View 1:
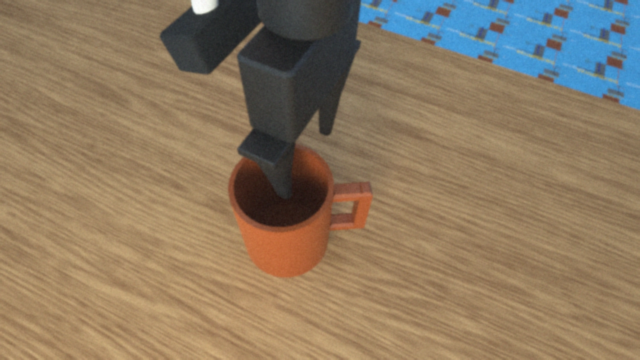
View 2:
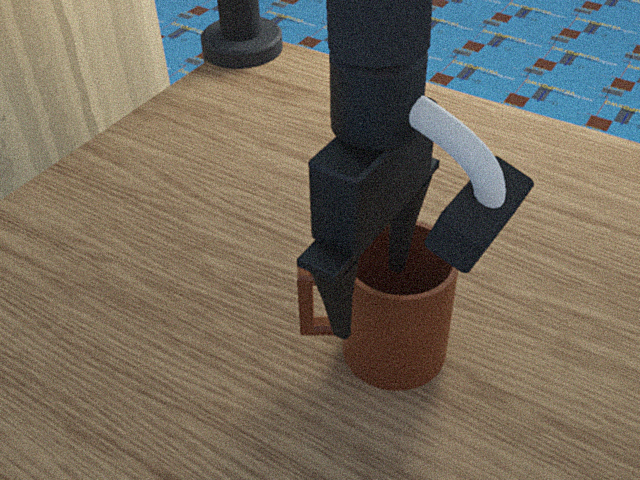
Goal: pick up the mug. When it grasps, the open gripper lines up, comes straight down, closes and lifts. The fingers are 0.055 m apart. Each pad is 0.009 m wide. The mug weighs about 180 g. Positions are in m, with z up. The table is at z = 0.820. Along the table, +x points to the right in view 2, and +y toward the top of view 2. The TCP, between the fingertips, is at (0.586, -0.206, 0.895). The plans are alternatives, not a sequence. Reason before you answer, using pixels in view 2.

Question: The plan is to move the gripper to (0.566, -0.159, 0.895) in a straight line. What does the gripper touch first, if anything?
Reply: Path of the gripper's tip: (370, 299) to (334, 246)
Height above the table: 0.075 m to 0.075 m
After 0.024 m, a finger hits the mug at (376, 225).
Answer: The mug

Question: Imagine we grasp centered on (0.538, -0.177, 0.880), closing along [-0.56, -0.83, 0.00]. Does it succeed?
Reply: Open fingertips: (263, 311) and (314, 258)
Their height above the table: 0.060 m
Way in: clear.
The fingers overlap it by 0.012 m from their tips.
They only catch its edge, so the first finger pushes it aside.
Answer: No.

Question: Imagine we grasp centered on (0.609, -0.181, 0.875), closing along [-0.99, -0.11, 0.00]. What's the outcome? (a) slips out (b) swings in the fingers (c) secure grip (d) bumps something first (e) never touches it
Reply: Open fingertips: (359, 295) and (446, 287)
Their height above the table: 0.055 m
Way in: a finger hits the mug at (455, 247).
Answer: d
